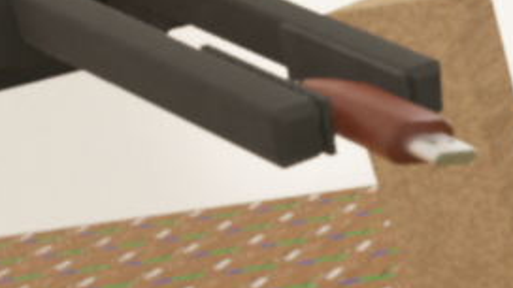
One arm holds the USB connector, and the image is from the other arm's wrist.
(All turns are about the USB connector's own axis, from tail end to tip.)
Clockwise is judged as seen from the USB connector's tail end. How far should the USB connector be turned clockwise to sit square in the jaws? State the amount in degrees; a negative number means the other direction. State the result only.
14
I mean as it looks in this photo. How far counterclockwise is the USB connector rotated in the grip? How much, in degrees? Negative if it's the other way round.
-14
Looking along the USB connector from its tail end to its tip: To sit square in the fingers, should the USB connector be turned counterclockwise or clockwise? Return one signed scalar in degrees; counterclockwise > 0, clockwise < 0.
-14
